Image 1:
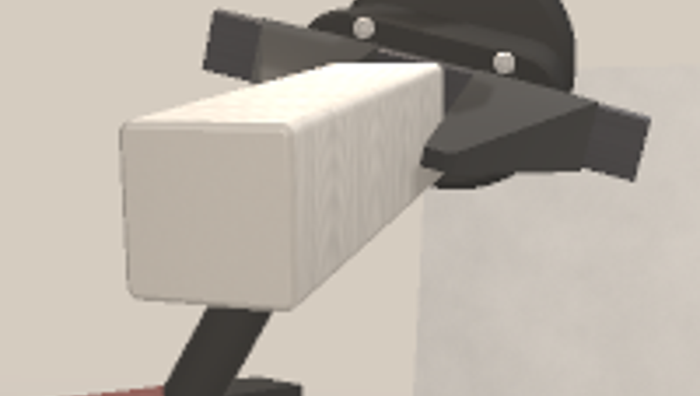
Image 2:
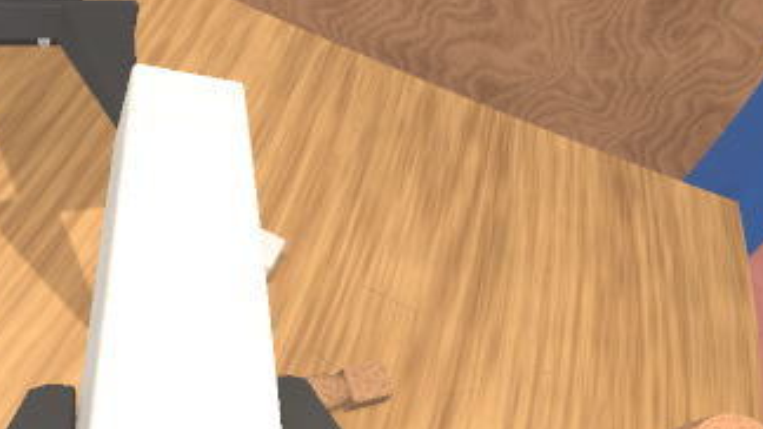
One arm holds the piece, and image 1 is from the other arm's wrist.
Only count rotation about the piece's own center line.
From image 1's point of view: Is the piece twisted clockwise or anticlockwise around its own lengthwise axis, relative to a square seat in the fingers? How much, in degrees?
Anticlockwise, 14°

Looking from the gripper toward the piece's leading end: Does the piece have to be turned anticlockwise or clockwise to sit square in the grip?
Anticlockwise

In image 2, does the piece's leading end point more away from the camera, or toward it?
Away

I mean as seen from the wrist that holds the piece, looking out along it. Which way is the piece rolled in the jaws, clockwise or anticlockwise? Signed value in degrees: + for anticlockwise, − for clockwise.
-14
